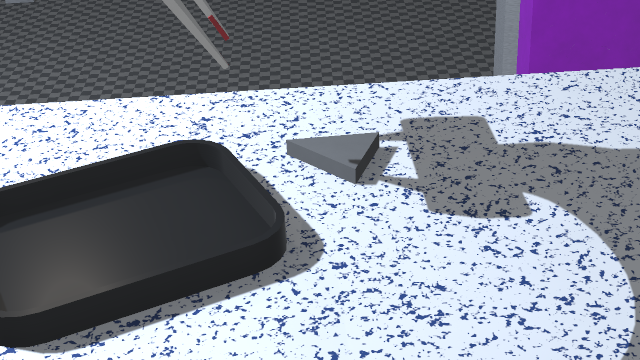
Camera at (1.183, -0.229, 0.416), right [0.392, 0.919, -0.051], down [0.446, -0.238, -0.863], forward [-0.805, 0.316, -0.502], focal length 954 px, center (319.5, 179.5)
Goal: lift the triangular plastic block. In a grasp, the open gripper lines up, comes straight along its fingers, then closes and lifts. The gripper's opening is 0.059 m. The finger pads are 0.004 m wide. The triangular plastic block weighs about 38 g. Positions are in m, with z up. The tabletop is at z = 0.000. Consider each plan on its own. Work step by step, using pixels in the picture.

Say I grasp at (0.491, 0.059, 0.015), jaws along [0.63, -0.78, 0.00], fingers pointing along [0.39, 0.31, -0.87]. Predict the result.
Open fingertips: (319, 160) and (350, 131)
Their height above the table: 0.015 m
Way in: clear.
The fingers overlap it by 0.001 m from their tips.
They meet a corner or a slope.
That's too steep for friction to hold.
Answer: It slips out of the fingers as they lift.

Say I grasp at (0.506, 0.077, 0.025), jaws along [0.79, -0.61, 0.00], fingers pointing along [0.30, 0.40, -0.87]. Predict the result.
Open fingertips: (353, 154) and (367, 123)
Their height above the table: 0.025 m
Way in: clear.
Between the pads: nothing. They close 0.009 m short of it.
Answer: The fingers miss it, and close on air.

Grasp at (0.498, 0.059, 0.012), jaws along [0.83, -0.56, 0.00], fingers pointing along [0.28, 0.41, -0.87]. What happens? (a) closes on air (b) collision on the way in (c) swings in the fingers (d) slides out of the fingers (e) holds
Open fingertips: (333, 169) and (344, 137)
Their height above the table: 0.012 m
Way in: clear.
The fingers overlap it by 0.006 m from their tips.
Width at the pads: 0.048 m
Once gripped, the pads press on it about 25° from head-on.
Weight: about 38 g
Center of mass: (340, 154)
The pads can hold that.
Answer: e

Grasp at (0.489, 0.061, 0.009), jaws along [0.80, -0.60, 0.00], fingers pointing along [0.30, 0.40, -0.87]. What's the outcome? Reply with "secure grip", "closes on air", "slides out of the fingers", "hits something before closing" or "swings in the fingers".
Open fingertips: (329, 166) and (344, 135)
Their height above the table: 0.009 m
Way in: clear.
The fingers overlap it by 0.009 m from their tips.
Width at the pads: 0.043 m
Once gripped, the pads press on it about 25° from head-on.
Weight: about 38 g
Center of mass: (340, 154)
The pads can hold that.
Answer: secure grip
